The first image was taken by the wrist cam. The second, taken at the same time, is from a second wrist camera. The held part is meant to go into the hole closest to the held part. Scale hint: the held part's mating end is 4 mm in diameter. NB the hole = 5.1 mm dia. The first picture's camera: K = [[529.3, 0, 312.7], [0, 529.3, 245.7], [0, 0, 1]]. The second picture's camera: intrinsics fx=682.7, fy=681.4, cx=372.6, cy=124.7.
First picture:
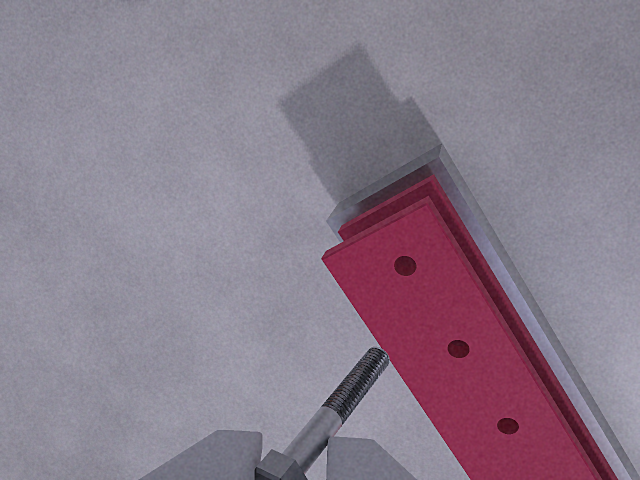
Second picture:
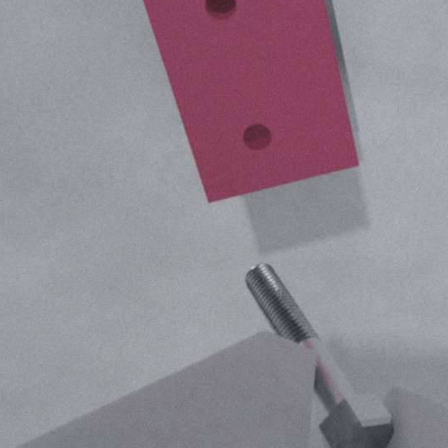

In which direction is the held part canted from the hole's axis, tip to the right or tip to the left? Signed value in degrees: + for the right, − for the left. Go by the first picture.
16
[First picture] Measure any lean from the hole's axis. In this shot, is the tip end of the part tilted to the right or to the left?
It's tilted to the right.
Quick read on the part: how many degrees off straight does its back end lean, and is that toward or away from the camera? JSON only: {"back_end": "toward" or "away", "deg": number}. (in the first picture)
{"back_end": "away", "deg": 8}
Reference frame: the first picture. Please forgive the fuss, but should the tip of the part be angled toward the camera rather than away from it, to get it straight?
No
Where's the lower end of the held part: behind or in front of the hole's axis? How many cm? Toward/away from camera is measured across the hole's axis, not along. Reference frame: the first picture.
in front, 0.25 cm
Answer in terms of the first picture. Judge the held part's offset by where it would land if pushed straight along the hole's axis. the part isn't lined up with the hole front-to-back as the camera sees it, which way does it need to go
back, away from the camera
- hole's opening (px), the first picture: [405, 266]
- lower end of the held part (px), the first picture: [379, 356]
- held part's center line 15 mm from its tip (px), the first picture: [330, 417]
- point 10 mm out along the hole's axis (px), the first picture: [399, 285]
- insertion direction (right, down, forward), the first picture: [0.27, -0.39, 0.88]
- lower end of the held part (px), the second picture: [259, 275]
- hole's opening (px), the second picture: [257, 137]
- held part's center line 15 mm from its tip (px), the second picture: [306, 351]
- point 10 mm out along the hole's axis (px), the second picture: [259, 160]
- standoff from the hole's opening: 3.98 cm
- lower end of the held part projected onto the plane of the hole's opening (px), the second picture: [251, 149]
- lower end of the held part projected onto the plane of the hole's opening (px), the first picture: [406, 256]
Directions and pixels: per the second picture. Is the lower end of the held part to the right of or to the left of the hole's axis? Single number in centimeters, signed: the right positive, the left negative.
-0.12
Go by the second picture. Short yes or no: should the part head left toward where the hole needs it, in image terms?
No
